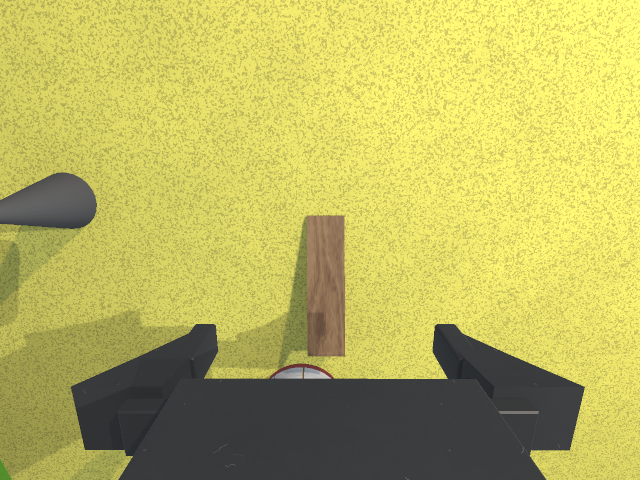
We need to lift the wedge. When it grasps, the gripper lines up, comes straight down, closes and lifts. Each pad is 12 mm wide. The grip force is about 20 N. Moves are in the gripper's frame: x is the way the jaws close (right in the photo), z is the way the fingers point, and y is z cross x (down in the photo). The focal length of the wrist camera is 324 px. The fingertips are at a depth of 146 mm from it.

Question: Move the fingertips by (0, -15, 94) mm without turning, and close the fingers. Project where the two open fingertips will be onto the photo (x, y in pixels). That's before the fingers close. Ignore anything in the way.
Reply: (255, 248) and (390, 248)

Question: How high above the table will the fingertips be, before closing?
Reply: 5 mm

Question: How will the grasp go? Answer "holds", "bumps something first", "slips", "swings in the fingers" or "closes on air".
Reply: holds
